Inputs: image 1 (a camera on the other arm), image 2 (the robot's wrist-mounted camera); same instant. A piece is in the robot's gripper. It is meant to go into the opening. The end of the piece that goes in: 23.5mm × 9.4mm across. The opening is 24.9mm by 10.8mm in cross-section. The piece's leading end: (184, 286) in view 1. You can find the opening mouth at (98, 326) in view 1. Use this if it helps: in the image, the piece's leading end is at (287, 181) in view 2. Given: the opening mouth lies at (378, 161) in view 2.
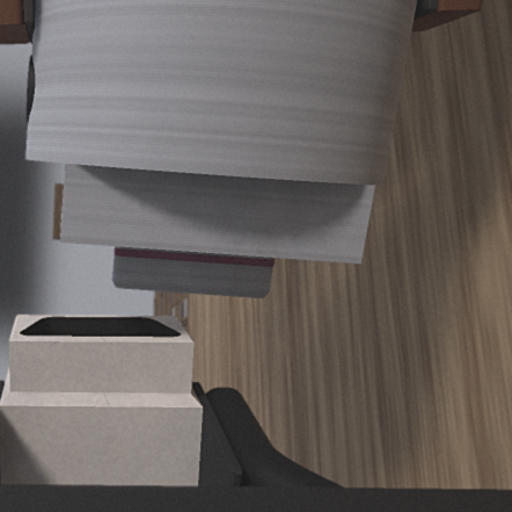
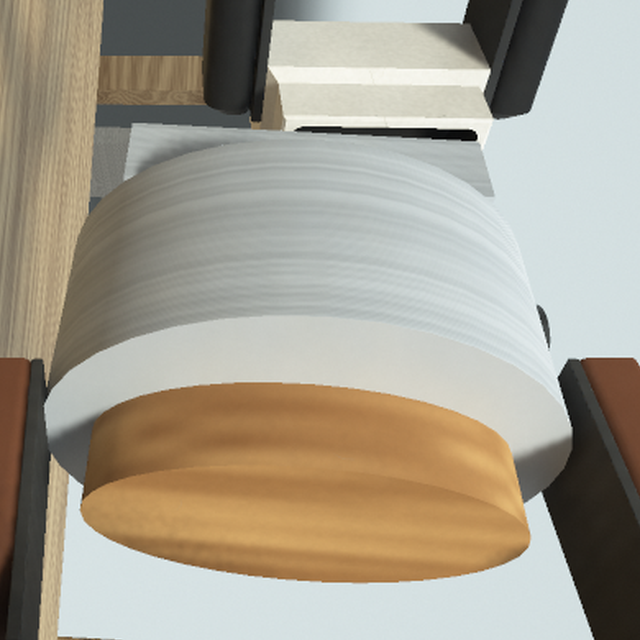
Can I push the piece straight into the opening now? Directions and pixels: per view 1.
Not yet. Tilt the piece's back end 4 deg left, pivoting on its tip. Move the piece 13.2 mm left. Then push it straight in.
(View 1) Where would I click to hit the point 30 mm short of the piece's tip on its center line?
(208, 84)
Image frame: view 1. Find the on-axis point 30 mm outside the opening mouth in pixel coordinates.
(102, 133)
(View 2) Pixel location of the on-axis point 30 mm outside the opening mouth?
(418, 316)
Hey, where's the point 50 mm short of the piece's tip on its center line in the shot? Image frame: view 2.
(299, 505)
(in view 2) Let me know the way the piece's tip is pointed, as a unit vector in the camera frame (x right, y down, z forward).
[0.10, -0.74, 0.66]
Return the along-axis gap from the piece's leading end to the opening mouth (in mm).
6.9 mm
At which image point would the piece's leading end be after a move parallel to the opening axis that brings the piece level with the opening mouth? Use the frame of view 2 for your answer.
(283, 151)
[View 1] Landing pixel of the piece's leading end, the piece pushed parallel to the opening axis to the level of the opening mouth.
(182, 329)
